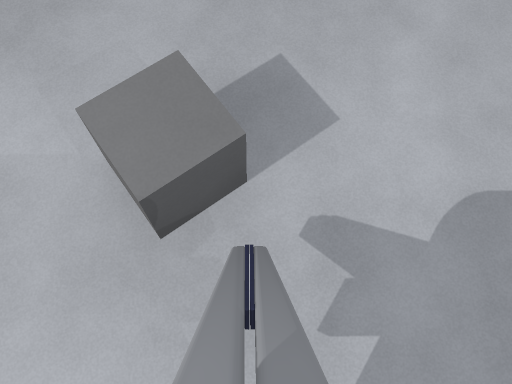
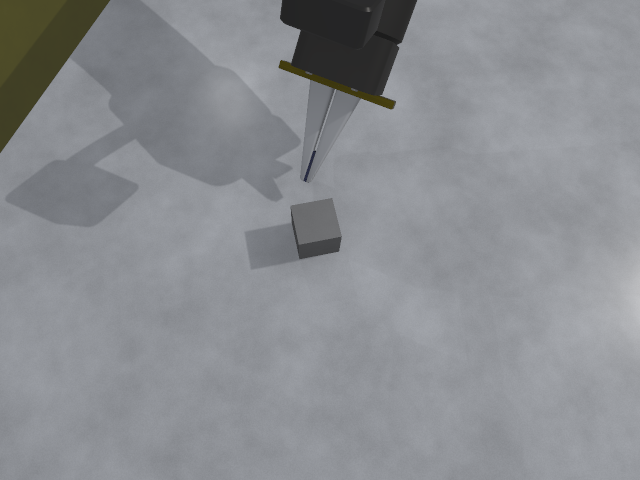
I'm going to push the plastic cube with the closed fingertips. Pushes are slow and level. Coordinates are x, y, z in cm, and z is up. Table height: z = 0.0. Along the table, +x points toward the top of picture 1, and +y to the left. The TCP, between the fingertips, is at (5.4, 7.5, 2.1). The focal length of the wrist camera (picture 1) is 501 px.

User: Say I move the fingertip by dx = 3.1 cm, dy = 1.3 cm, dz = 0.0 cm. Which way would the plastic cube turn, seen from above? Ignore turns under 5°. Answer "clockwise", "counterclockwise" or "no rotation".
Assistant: counterclockwise

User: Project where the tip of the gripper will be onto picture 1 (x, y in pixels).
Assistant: (204, 145)

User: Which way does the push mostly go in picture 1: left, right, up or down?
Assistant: up

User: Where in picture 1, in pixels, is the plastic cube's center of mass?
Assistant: (169, 148)
